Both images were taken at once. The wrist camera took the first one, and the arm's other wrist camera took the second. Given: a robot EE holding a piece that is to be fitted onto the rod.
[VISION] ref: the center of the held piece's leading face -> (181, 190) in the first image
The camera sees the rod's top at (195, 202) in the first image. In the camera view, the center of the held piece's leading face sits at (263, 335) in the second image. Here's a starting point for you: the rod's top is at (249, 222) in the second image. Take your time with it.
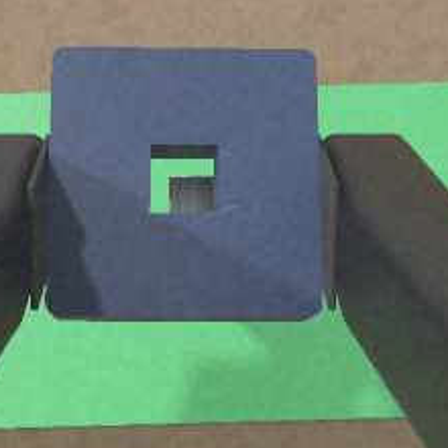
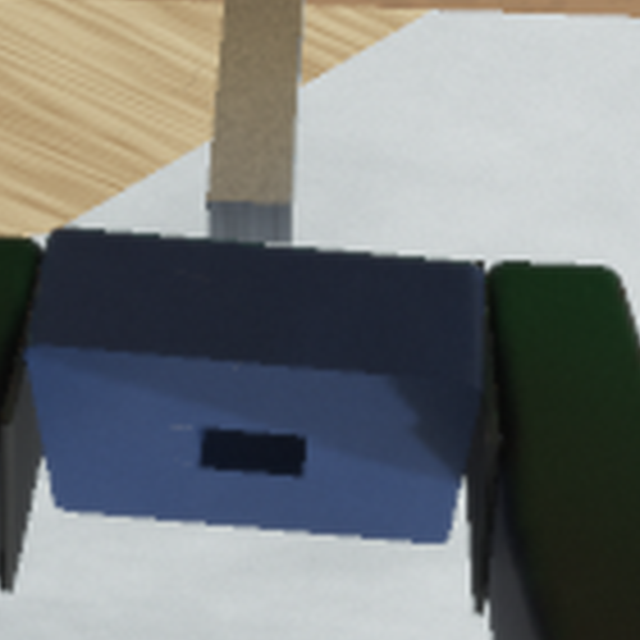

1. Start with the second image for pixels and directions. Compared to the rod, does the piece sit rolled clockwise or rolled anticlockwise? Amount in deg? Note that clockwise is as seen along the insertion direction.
1.5 degrees clockwise
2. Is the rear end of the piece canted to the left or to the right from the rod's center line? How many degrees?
2.2 degrees left
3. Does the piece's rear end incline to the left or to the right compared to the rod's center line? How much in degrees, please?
2.2 degrees left
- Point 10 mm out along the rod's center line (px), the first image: (196, 188)
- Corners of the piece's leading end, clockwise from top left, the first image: (56, 65), (306, 67), (313, 321), (49, 321)
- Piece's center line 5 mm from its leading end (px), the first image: (183, 183)
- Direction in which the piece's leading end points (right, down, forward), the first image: [-0.04, 0.26, 0.97]
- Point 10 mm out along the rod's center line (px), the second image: (239, 357)
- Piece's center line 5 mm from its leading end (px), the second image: (256, 407)
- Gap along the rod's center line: 8 mm
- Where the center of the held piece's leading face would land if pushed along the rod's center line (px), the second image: (271, 223)
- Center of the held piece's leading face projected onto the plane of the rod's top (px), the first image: (181, 202)
